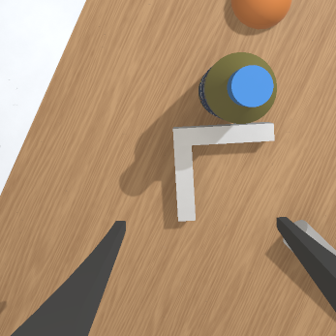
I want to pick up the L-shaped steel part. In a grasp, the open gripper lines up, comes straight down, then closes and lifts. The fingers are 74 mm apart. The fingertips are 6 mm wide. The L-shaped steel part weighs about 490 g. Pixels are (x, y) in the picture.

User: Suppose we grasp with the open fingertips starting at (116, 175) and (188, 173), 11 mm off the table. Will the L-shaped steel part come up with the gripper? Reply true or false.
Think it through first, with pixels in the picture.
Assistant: Way in: a finger hits the L-shaped steel part at (192, 173).
Answer: false
